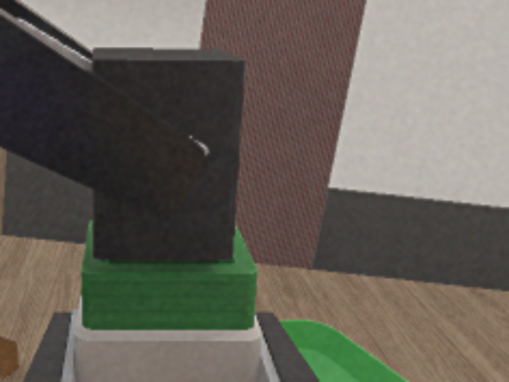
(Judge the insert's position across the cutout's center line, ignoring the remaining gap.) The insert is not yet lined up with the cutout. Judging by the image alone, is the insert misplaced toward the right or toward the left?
Toward the left
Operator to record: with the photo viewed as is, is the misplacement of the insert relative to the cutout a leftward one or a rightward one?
Leftward
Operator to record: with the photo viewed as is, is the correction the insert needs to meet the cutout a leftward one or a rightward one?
Rightward
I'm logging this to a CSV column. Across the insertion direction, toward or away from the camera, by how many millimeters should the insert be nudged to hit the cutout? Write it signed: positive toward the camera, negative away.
-7.9
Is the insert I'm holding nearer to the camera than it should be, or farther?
It's nearer than it should be.
